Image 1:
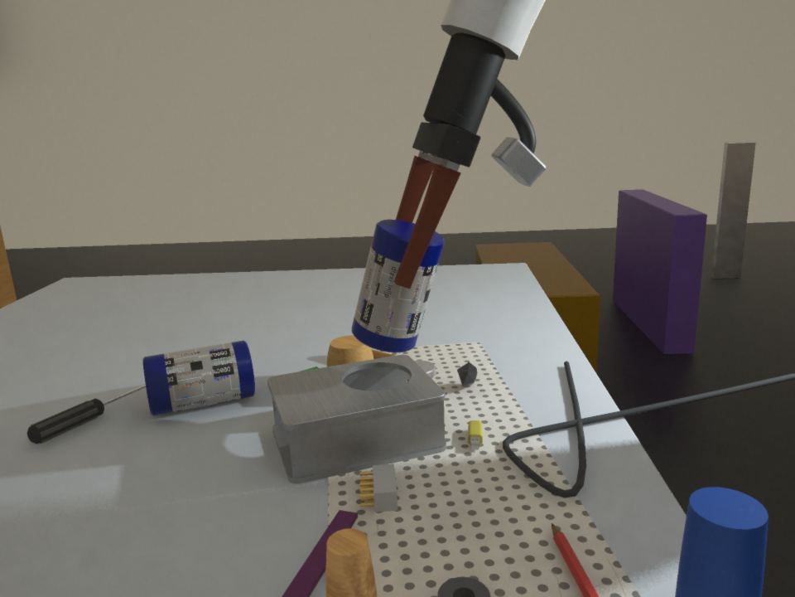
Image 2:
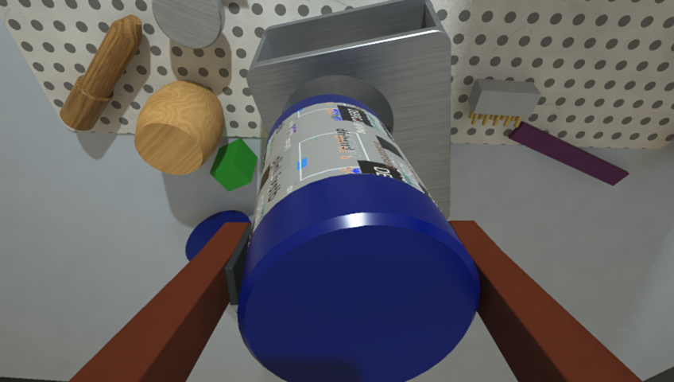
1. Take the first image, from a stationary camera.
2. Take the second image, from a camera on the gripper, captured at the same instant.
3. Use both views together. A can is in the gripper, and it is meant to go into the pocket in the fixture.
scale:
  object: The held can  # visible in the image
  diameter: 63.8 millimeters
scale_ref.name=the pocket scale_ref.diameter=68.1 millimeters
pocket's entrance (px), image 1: (376, 375)
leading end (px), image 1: (383, 337)
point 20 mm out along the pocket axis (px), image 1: (375, 356)
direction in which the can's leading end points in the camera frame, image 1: [-0.24, 0.90, 0.35]
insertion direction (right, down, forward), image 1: [0.04, 0.96, 0.29]
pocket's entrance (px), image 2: (337, 127)
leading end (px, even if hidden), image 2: (328, 155)
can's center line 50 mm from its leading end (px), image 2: (338, 204)
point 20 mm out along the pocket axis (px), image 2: (336, 147)
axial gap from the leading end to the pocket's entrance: 38 mm
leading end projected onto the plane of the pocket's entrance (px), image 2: (330, 115)
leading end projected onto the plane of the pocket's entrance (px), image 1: (385, 373)
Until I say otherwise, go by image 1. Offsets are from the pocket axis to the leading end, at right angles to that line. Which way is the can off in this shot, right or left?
It's off to the right.
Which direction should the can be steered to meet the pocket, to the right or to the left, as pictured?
It should be steered to the left.
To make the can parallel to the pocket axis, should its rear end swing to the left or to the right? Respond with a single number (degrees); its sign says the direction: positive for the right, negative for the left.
-16
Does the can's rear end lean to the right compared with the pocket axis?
yes
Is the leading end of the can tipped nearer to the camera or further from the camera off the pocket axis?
further
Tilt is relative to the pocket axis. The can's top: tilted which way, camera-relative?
Toward the camera.
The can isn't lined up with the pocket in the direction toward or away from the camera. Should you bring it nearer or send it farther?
Nearer
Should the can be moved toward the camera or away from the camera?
toward the camera
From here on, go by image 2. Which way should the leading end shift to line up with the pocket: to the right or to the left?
right
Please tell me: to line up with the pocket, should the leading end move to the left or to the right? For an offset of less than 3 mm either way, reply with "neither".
right
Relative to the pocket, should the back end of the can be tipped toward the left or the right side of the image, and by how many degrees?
Toward the left side, 6 degrees
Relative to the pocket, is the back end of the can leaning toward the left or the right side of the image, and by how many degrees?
Toward the right side, 6 degrees
